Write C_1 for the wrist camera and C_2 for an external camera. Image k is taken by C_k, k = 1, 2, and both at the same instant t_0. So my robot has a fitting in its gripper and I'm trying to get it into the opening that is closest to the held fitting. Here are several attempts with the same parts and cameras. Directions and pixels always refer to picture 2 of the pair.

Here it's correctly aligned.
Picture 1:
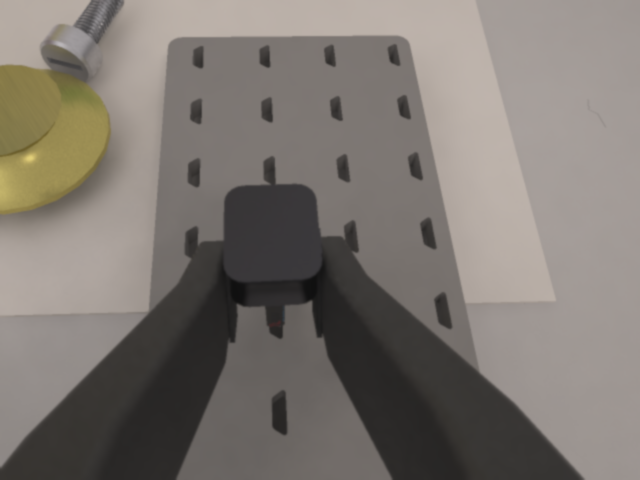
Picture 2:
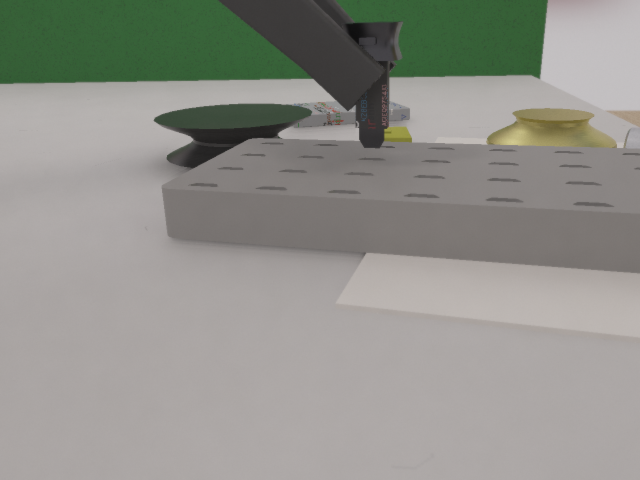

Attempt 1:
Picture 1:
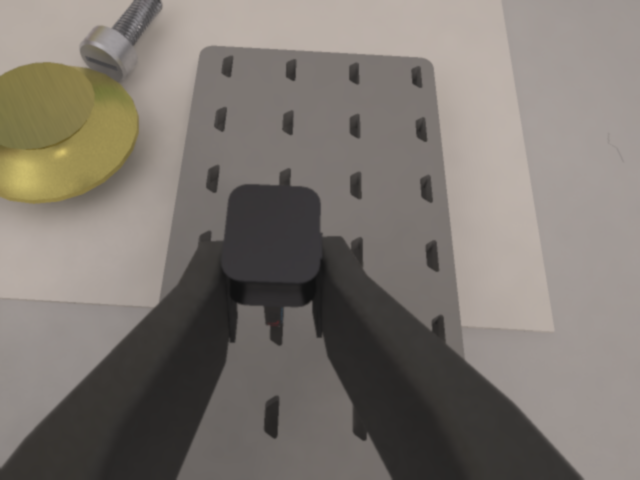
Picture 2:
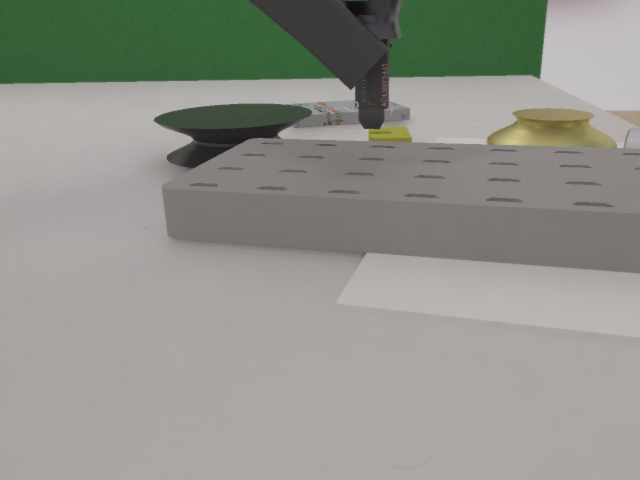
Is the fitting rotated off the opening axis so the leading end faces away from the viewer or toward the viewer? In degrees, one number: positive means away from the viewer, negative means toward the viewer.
0
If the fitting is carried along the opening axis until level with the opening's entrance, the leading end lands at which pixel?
(371, 159)
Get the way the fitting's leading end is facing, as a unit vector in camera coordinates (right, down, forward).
[0.03, 0.94, 0.35]

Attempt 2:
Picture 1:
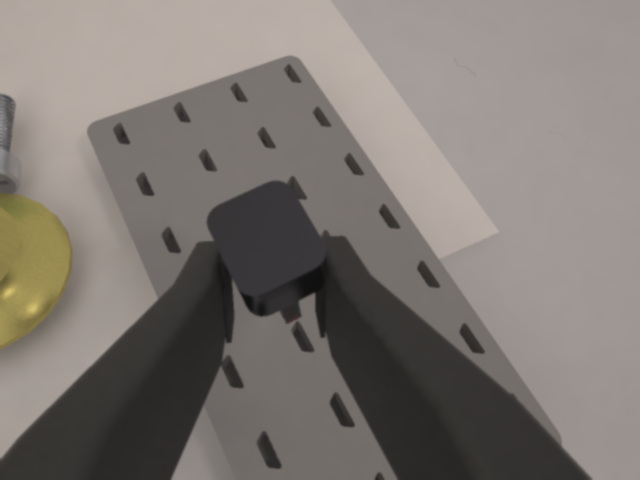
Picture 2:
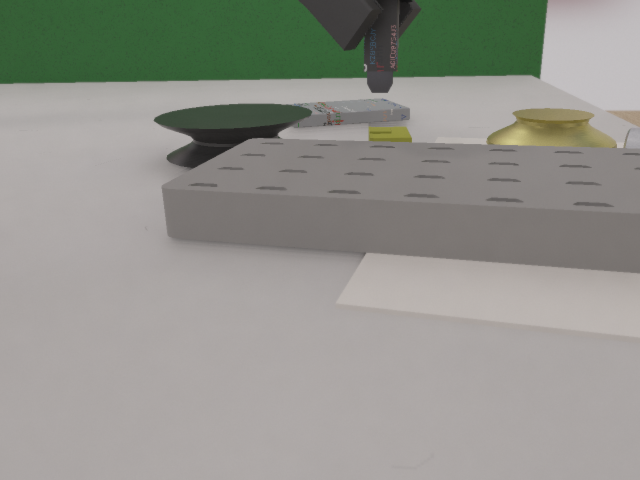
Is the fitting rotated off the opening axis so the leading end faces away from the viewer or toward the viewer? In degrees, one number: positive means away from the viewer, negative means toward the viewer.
-6
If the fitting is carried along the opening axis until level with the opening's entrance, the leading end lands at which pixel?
(379, 156)
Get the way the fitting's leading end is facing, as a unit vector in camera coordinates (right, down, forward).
[0.00, 0.97, 0.26]
